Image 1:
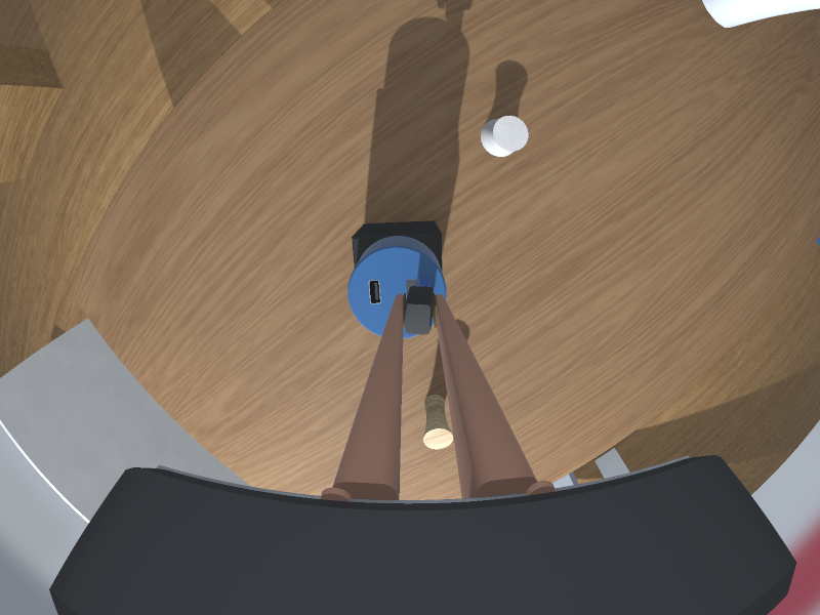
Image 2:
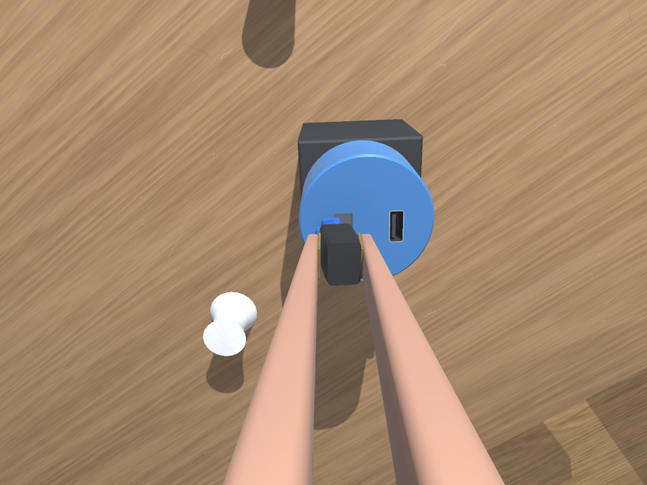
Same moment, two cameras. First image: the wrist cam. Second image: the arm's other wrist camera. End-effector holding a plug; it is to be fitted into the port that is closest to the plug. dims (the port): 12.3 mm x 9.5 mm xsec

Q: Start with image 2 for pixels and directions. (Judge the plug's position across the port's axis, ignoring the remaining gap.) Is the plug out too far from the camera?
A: Yes

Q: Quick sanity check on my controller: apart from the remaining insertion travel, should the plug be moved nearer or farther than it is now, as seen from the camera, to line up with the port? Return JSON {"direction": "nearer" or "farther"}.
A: {"direction": "nearer"}

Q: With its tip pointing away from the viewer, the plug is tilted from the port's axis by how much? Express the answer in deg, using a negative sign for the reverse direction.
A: 3

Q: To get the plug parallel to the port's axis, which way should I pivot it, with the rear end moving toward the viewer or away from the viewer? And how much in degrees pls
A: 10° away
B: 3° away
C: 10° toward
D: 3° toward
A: B

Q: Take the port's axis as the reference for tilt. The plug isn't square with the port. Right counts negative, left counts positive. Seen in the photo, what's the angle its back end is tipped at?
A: -7°
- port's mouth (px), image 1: [413, 290]
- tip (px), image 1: [423, 289]
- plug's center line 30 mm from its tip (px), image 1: [418, 314]
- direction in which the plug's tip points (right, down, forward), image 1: [0.11, -0.41, 0.91]
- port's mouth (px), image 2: [343, 228]
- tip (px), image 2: [330, 231]
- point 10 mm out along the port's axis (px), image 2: [344, 237]
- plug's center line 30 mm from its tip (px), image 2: [342, 259]
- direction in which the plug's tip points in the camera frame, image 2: [-0.11, -0.32, 0.94]
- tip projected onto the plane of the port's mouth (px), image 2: [330, 230]
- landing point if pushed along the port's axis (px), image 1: [423, 288]
